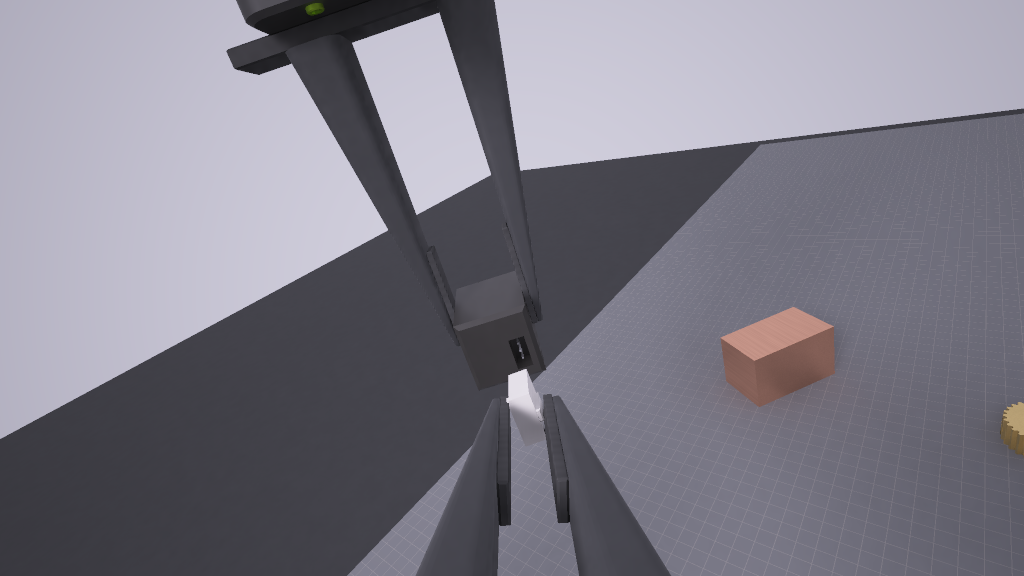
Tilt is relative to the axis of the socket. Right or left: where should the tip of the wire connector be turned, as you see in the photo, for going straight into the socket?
left

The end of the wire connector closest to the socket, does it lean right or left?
It leans right.

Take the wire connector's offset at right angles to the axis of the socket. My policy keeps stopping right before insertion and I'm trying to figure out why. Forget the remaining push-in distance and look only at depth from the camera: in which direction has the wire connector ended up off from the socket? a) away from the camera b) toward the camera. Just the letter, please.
b

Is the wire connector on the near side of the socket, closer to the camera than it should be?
Yes

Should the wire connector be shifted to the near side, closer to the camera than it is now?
No

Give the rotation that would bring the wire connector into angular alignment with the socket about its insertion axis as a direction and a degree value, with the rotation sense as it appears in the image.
clockwise 4 deg

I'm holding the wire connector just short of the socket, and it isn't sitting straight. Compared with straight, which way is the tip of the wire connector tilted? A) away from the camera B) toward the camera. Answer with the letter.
A

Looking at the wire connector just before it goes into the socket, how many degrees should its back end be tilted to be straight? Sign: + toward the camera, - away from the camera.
-10°

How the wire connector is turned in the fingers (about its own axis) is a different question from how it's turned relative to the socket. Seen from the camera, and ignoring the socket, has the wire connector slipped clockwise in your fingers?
No

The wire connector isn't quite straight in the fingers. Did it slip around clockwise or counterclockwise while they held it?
It slipped around counterclockwise, 18 degrees.

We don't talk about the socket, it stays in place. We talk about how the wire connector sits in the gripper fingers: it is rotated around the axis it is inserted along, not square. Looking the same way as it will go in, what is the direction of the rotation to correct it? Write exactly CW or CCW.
CW

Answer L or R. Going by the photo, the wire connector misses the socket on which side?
L

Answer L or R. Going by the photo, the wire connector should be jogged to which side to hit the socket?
R
